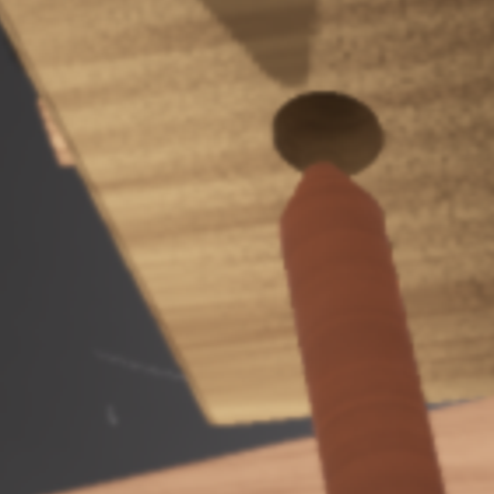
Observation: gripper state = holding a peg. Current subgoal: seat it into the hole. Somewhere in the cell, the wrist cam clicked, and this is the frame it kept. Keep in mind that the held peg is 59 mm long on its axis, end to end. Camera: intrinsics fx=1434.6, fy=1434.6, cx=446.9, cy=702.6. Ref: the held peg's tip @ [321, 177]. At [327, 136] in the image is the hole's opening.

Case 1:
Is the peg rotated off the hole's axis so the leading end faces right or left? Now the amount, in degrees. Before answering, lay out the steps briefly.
Leading end at [321, 177]
20 mm back along its center line: [364, 390]
If it were straight, that would be at [310, 392]
The difference has a component of 54.2 px right
At about 14.44 px/mm, that's 54.2 / 14.44 = 3.8 mm
Its back end leans asin(3.8 / 20) = 11° that way, so its leading end points left
Answer: 11 degrees left
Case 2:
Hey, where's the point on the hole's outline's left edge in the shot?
[270, 131]
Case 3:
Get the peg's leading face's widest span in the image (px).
39
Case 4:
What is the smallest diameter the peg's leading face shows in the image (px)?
29
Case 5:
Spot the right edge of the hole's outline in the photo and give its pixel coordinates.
[383, 141]
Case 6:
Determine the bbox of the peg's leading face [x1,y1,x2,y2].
[302, 162, 340, 192]
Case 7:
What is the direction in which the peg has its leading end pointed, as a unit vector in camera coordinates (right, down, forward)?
[-0.19, -0.89, 0.41]
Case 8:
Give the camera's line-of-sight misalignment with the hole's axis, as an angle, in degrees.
43
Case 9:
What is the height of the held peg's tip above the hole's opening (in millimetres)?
4.2
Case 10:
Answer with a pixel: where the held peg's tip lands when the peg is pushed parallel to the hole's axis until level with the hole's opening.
[323, 137]
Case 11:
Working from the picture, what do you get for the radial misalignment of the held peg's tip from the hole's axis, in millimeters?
0.3
